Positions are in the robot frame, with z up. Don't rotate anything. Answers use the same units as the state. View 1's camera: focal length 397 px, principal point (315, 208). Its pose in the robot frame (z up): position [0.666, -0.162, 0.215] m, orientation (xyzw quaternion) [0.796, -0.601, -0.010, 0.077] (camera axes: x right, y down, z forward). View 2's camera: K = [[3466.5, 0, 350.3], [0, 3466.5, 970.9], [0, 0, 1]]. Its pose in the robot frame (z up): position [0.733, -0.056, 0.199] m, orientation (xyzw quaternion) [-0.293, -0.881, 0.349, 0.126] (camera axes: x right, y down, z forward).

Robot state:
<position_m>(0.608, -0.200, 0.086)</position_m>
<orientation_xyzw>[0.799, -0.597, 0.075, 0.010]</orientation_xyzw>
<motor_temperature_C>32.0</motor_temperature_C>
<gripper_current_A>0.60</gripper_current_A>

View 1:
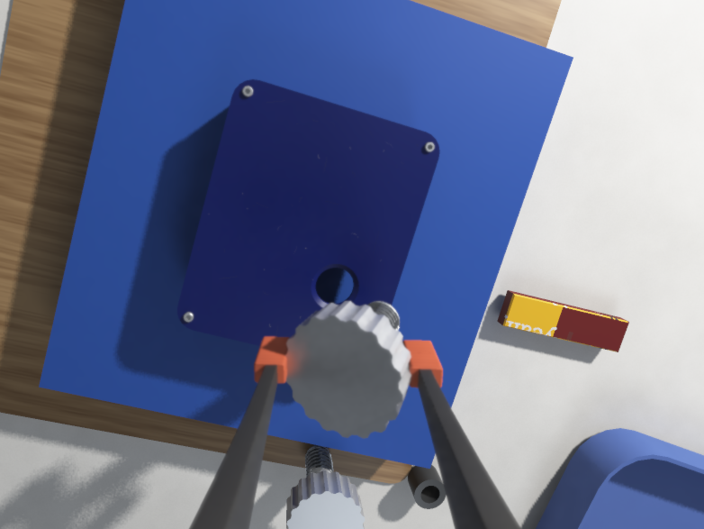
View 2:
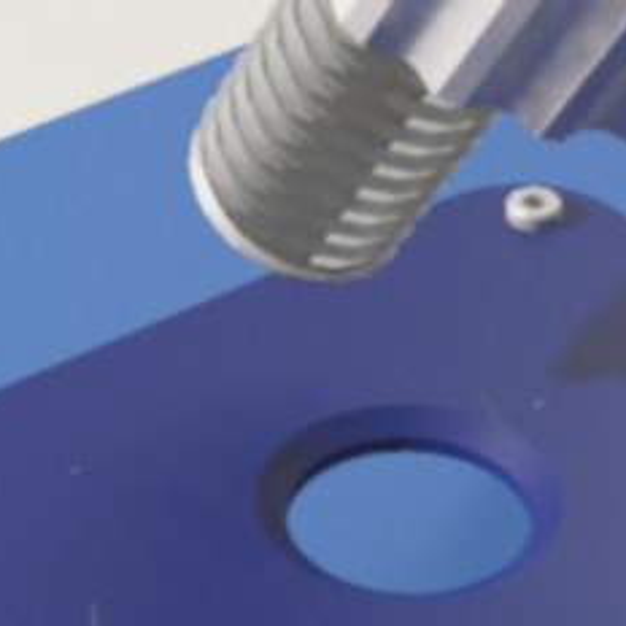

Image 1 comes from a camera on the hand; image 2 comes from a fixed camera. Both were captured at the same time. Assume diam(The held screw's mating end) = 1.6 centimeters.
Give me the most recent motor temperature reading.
32.0 C
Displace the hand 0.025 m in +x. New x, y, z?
(0.633, -0.200, 0.086)
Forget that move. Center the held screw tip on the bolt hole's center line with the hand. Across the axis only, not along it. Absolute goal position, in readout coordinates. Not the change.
(0.612, -0.181, 0.086)
